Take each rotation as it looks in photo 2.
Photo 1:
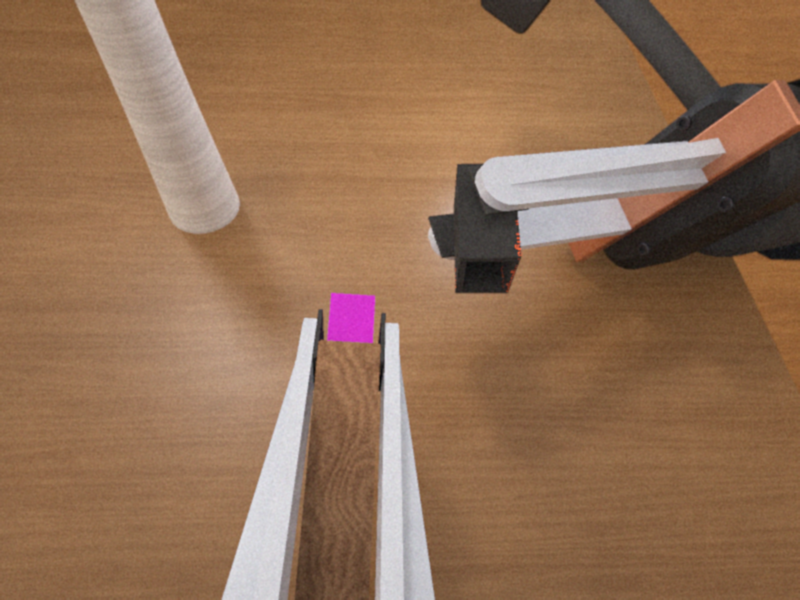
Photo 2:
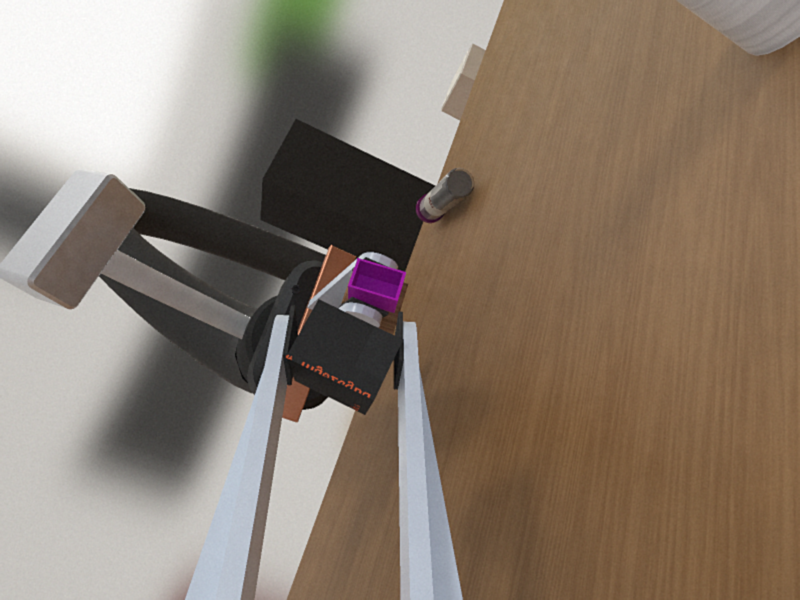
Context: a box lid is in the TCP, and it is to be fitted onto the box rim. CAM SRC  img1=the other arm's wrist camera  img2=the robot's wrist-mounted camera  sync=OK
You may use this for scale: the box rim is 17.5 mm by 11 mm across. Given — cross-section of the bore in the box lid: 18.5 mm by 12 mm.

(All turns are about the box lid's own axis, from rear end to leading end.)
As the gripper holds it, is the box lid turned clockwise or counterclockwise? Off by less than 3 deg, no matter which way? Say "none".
Clockwise

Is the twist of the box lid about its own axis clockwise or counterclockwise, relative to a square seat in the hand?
Clockwise
